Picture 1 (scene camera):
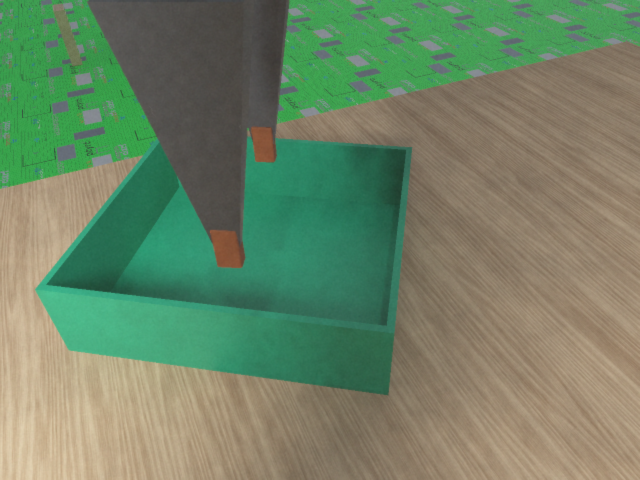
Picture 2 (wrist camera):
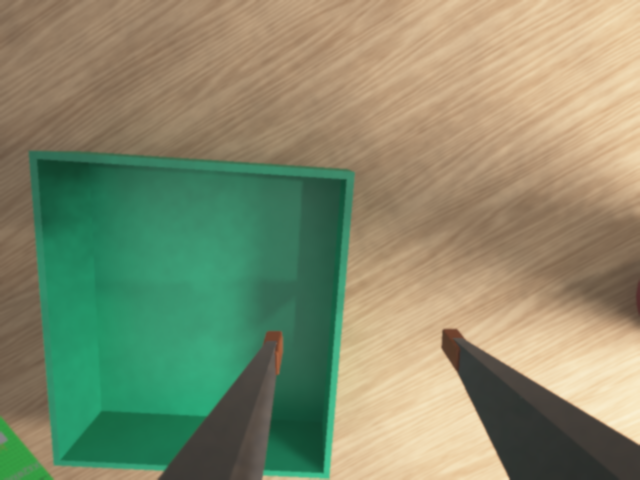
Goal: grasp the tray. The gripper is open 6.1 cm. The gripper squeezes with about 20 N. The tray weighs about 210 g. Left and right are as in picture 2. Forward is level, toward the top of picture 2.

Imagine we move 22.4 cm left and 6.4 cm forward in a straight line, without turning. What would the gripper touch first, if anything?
Nothing
